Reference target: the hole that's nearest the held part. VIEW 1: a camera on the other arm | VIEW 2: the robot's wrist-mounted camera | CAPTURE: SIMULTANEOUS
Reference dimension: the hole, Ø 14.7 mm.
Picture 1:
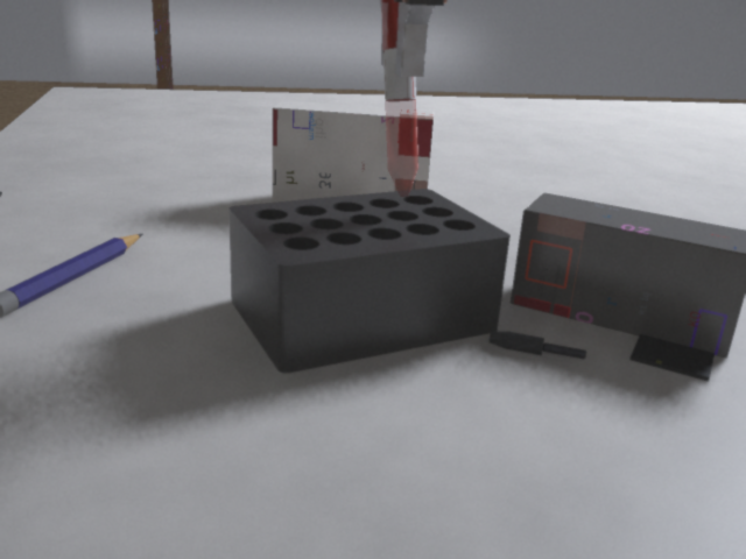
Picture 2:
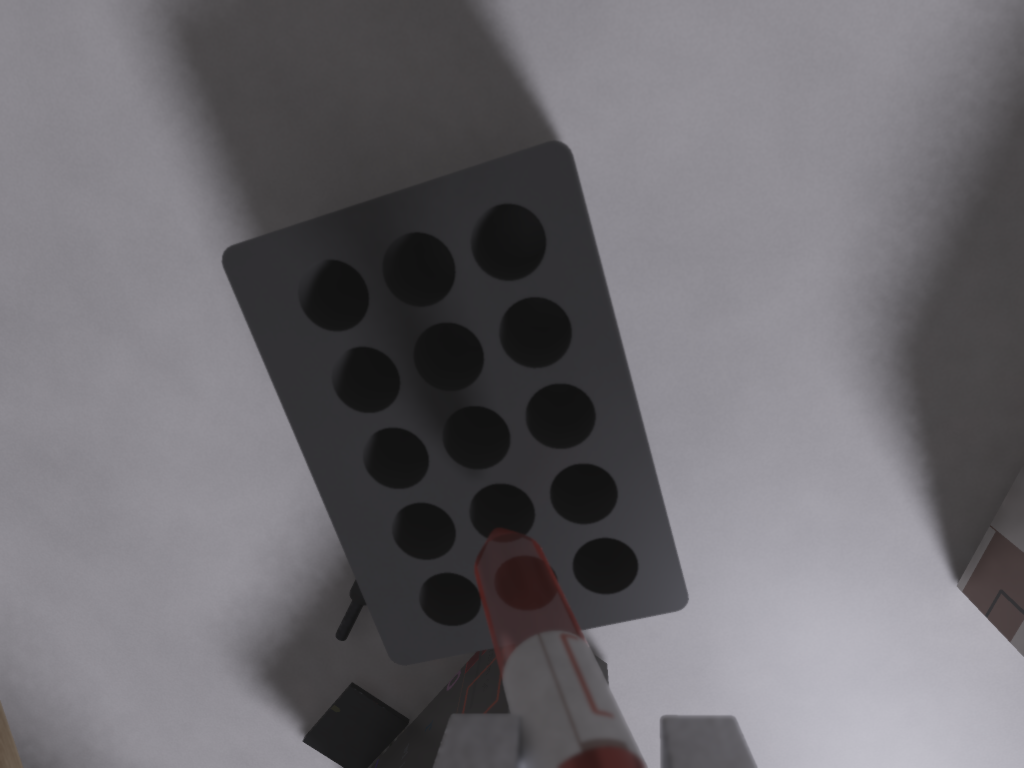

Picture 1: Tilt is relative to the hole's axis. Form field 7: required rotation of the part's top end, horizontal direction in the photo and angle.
Right, 6°
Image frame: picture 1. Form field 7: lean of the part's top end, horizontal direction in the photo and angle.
Left, 6°
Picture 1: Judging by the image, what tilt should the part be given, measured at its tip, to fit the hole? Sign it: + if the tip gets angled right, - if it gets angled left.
-6°
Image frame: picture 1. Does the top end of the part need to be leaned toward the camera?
Yes
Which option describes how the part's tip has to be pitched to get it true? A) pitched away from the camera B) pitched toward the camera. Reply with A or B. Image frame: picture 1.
A
